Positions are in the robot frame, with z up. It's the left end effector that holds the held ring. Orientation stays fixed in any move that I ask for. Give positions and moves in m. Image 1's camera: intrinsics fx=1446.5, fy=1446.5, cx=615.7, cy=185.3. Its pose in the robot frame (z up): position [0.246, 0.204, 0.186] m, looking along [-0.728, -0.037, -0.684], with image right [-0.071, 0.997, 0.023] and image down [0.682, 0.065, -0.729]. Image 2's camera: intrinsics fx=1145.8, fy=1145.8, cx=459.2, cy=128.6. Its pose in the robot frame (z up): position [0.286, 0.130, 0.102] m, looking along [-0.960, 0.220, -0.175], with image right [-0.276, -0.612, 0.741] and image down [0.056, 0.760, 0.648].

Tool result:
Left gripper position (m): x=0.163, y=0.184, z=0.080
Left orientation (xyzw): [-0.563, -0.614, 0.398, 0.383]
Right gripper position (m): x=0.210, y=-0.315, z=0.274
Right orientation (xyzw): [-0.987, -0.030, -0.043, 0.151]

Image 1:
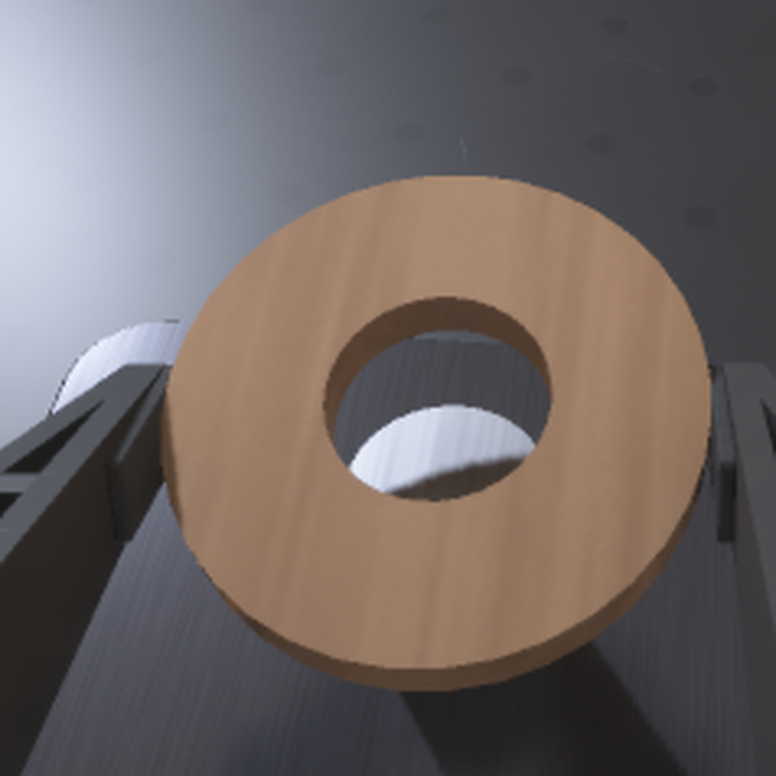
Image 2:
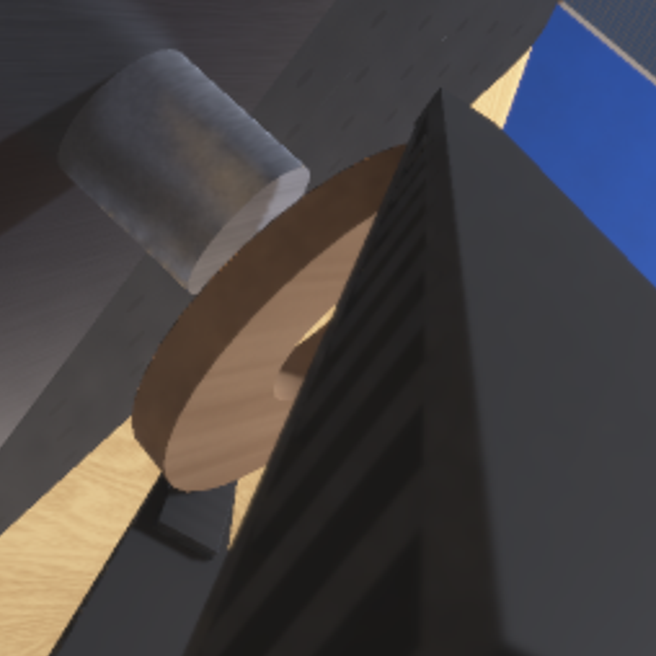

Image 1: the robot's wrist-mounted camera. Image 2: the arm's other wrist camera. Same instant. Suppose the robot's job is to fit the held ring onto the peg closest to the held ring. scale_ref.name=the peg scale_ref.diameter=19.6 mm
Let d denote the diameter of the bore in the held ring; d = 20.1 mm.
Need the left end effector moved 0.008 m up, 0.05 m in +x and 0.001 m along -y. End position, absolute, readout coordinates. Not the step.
x=0.213, y=0.183, z=0.088

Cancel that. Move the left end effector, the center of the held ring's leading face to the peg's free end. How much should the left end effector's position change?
x=-0.001, y=-0.001, z=-0.011
